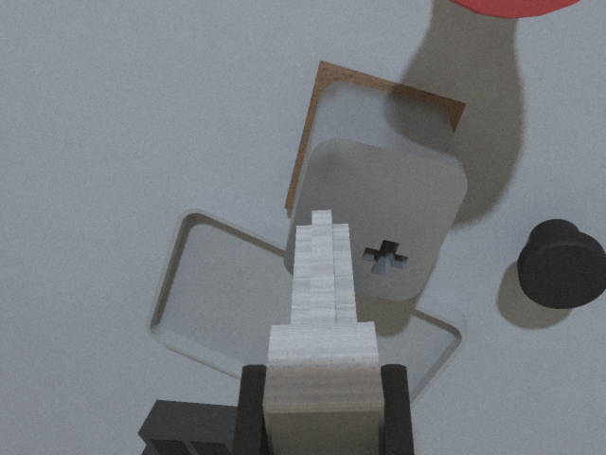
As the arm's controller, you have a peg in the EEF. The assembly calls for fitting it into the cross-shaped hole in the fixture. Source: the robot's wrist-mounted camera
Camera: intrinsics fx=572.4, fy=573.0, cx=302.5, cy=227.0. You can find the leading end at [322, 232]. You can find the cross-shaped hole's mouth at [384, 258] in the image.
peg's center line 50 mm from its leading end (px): [324, 351]
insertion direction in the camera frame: [0.08, -0.57, 0.81]
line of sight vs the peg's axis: 32°
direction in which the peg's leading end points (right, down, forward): [0.02, -0.52, 0.86]
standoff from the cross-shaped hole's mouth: 22.0 mm
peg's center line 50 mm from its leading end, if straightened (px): [310, 362]
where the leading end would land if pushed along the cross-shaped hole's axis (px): [326, 193]
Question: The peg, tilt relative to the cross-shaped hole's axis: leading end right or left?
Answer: left
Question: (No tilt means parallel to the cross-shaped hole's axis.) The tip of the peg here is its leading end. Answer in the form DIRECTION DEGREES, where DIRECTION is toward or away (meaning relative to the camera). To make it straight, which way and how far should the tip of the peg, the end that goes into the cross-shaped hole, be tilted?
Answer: toward 4
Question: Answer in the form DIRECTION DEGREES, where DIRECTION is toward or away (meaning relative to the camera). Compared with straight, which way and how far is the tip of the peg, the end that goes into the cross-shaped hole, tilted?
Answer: away 4
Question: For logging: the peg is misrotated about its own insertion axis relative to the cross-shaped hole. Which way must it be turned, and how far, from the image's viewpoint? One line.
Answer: clockwise 16 degrees
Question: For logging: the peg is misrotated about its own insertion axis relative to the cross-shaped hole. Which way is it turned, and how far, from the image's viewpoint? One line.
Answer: counterclockwise 16 degrees
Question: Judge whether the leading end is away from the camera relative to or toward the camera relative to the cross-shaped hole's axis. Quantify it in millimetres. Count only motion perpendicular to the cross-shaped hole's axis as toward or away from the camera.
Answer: toward, 26.4 mm
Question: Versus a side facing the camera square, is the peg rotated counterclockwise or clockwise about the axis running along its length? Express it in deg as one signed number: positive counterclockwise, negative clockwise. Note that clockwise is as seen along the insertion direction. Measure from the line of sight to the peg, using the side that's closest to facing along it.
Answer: 2
